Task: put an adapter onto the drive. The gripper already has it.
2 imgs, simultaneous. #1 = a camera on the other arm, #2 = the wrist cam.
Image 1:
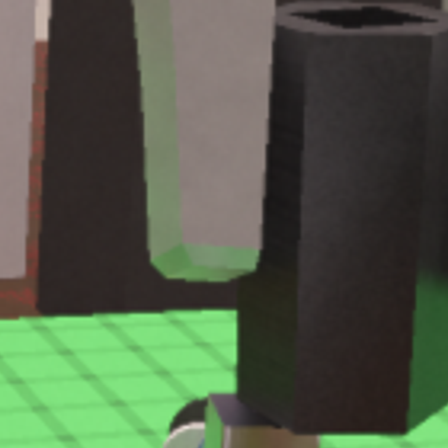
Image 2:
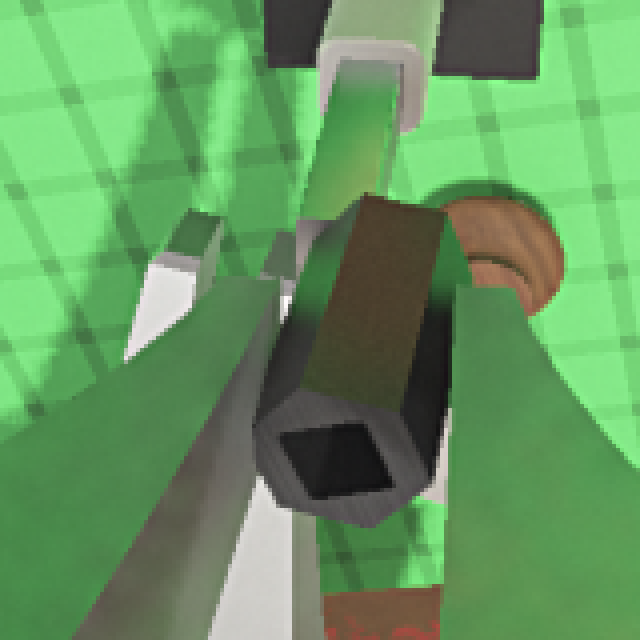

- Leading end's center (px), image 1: (343, 402)
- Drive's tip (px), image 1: (265, 409)
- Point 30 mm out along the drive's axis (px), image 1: (297, 85)
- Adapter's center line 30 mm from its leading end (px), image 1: (359, 79)
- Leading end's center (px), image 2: (394, 258)
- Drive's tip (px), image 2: (334, 251)
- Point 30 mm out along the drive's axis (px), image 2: (296, 419)
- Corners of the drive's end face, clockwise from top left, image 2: (294, 217), (372, 222), (372, 283), (297, 278)
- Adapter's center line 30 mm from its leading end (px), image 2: (346, 426)
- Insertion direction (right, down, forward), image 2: [0.07, -0.59, 0.80]
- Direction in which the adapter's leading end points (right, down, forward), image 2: [0.13, -0.58, 0.80]
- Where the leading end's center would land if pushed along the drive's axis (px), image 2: (394, 254)
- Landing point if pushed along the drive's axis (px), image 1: (342, 411)

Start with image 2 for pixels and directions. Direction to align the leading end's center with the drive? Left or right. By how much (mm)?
Left, 7.4 mm

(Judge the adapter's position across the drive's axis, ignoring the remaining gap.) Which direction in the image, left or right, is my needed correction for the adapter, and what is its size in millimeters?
Left, 7.4 mm

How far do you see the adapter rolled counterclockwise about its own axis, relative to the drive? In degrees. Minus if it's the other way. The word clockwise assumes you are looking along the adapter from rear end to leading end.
21

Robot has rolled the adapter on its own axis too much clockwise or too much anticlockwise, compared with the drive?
anticlockwise

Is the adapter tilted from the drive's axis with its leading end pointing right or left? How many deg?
Right, 4°

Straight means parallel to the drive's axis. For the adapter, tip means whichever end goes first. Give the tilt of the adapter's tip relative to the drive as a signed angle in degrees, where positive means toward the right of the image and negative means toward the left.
+4°
